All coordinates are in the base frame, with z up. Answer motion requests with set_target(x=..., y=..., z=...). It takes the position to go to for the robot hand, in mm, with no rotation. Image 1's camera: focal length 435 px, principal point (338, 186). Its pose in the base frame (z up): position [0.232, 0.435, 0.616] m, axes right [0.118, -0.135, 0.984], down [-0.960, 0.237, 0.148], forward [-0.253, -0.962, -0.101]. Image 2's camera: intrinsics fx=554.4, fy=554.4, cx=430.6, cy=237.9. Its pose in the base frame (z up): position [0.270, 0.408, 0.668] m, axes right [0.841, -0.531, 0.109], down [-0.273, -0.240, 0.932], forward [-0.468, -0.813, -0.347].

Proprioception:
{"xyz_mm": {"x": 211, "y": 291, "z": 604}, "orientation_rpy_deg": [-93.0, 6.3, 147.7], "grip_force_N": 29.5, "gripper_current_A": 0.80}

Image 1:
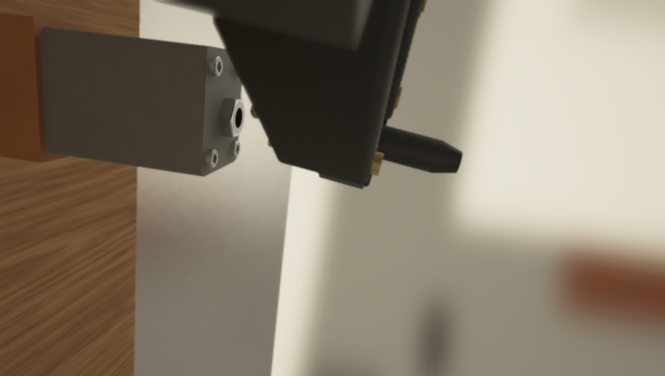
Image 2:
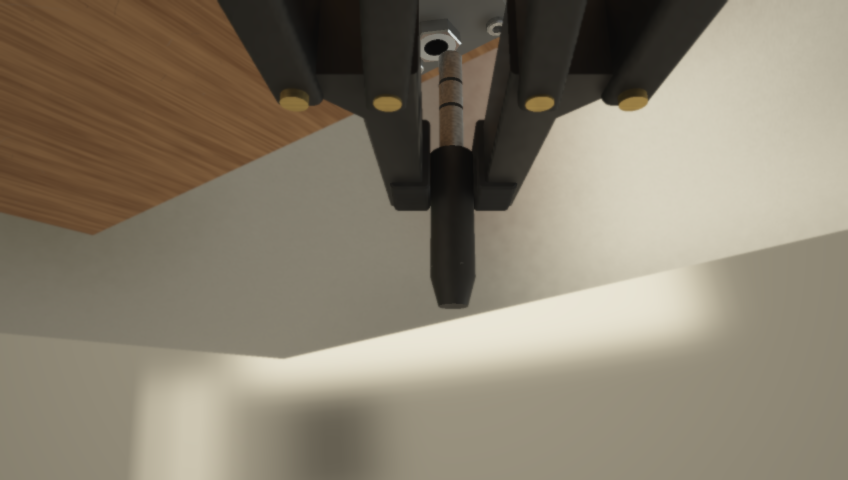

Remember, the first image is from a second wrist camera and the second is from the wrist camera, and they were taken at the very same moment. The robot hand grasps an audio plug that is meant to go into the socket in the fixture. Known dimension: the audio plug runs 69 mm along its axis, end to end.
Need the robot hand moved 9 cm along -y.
set_target(x=211, y=201, z=604)
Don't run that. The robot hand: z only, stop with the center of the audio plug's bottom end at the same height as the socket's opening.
set_target(x=211, y=291, z=599)
